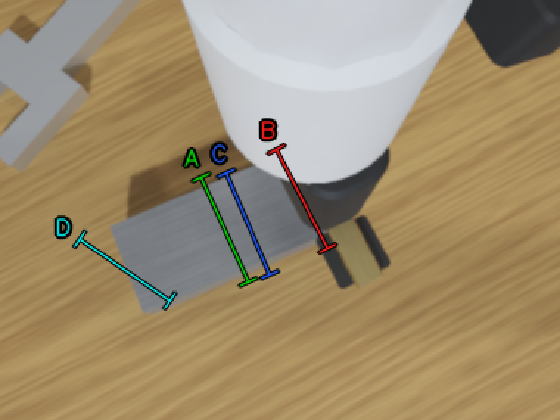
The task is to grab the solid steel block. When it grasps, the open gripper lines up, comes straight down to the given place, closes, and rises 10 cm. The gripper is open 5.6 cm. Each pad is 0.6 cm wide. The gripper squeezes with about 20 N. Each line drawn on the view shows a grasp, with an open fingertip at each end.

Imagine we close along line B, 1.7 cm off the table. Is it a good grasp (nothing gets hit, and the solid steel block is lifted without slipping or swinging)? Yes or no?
No
